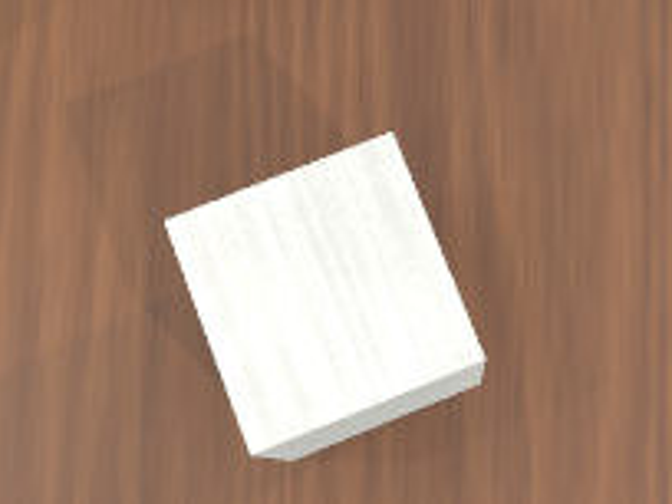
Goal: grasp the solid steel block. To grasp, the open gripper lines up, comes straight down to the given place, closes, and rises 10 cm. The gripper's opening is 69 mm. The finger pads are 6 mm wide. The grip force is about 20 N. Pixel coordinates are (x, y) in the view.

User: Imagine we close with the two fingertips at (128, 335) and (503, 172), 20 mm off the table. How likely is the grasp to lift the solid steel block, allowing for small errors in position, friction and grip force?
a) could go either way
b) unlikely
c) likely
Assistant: c
